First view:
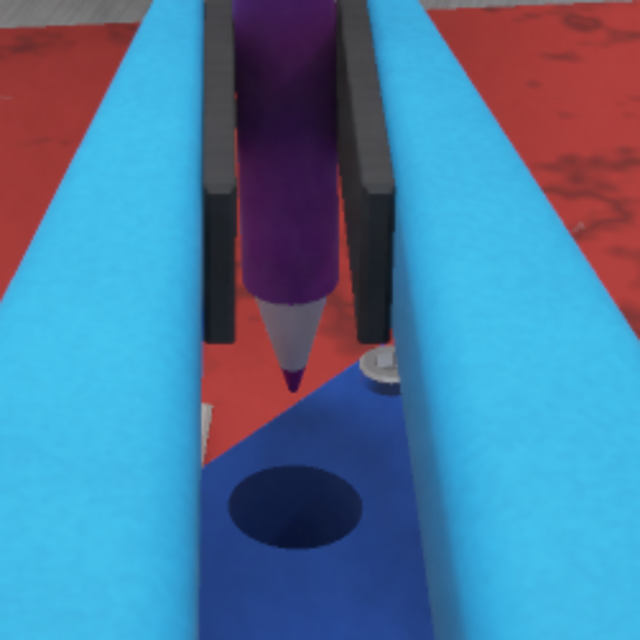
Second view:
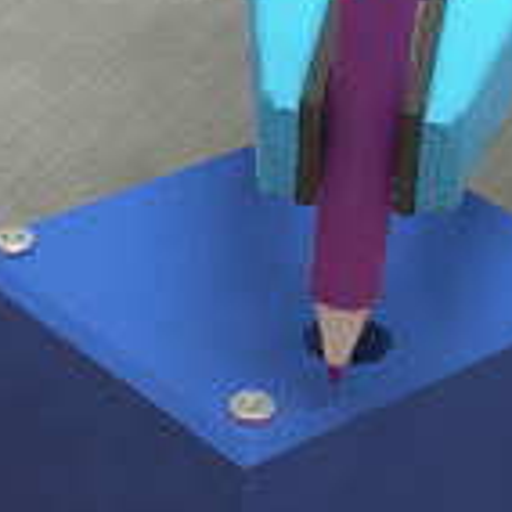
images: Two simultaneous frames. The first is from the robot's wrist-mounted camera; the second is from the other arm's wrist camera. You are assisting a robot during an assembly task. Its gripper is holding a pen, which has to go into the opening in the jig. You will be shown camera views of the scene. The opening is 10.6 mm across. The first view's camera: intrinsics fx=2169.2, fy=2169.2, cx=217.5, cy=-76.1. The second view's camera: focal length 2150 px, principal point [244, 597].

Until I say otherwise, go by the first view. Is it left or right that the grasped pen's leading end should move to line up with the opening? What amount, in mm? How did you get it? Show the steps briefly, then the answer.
Lower end at [293, 389], opening at [295, 506]
Gap along the axis ≈ 2.2 mm
Pushed straight in, it lands at [293, 412]
Its miss has a component of 3.7 px left
Scale that way ≈ 12.28 px/mm
Offset = 3.7 / 12.28 = 0.3 mm
So: right, 0.3 mm
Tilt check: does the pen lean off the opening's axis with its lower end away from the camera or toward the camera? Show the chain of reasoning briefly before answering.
If it were straight, the pen would be seen about 56° from end-on
It's seen about 53° from end-on
Its top leans 56 - 53 = 3° toward the camera, so its lower end points away from the camera
So: away
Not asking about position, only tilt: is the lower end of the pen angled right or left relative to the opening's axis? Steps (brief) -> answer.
Lower end at [293, 389]
30 mm back along its center line: [285, 76]
If it were straight, that would be at [298, 66]
The difference has a component of 12.5 px left
At about 12.79 px/mm, that's 12.5 / 12.79 = 1.0 mm
Its top leans asin(1.0 / 30) = 2° that way, so its lower end points right
So: right
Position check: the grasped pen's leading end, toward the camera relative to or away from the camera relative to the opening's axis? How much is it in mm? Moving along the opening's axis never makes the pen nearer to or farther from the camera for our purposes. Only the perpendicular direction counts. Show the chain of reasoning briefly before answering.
The first view: lower end at [293, 389], opening at [295, 506]
The second view: lower end at [334, 382], opening at [347, 339]
Let g be the gap along the axis, d the offset away from the first view's camera, and s the offset to the right in the first view
s ≈ -0.3 mm
In the first view it looks 9.4 mm out along the axis: 0.8 g + 0.6 d = 9.4
In the second view it looks -4.8 mm out along the axis: 0.85 g - 0.53 d + 0.06 s = -4.8
Solving: g = 2.3 mm, d = 12.7 mm
So: away, 12.7 mm
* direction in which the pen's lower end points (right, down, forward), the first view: [0.03, 0.90, 0.43]
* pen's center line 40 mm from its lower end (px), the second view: [373, 43]
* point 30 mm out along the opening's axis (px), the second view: [365, 105]
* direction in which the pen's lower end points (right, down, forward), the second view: [-0.08, 0.80, 0.59]
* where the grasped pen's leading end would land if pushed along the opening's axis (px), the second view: [332, 398]
